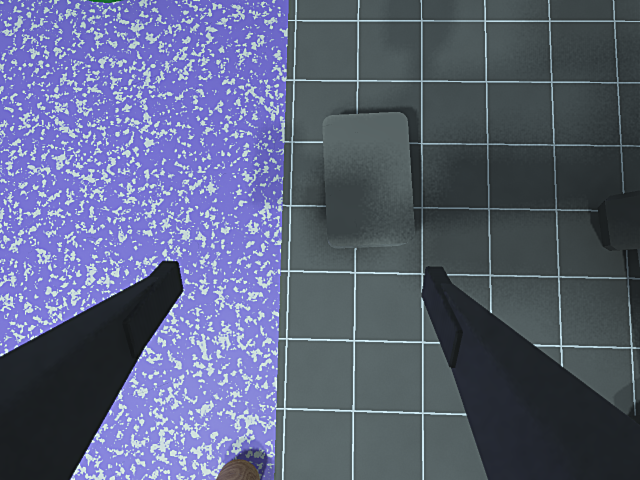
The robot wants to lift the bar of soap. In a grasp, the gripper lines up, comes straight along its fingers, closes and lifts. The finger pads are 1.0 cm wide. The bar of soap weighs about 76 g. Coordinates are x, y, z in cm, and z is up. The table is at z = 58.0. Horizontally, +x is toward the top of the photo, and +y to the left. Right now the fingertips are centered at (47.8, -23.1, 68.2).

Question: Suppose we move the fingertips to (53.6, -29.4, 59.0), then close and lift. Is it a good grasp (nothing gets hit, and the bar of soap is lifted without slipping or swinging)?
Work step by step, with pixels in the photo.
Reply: Open fingertips: (342, 182) and (483, 184)
Their height above the table: 1.0 cm
Way in: a finger hits the bar of soap at (340, 200).
Answer: No.
